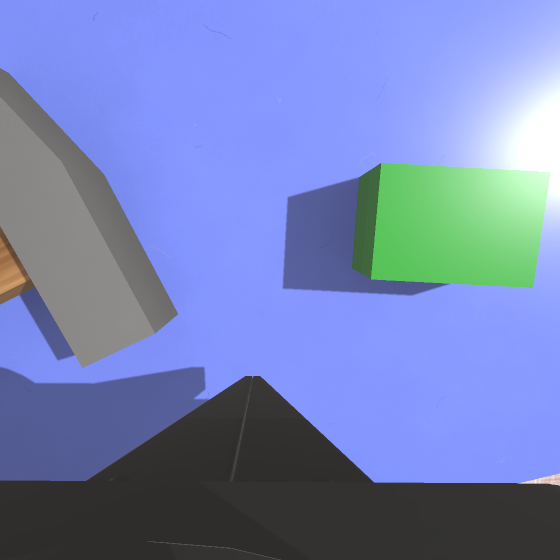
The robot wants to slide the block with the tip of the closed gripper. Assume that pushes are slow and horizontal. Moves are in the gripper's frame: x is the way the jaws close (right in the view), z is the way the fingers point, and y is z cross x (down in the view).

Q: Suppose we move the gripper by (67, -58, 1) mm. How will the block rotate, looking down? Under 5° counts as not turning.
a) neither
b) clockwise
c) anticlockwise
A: b

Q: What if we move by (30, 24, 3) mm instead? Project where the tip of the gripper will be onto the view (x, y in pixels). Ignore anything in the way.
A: (332, 444)

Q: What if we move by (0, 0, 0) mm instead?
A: (253, 388)

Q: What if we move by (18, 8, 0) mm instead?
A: (303, 409)
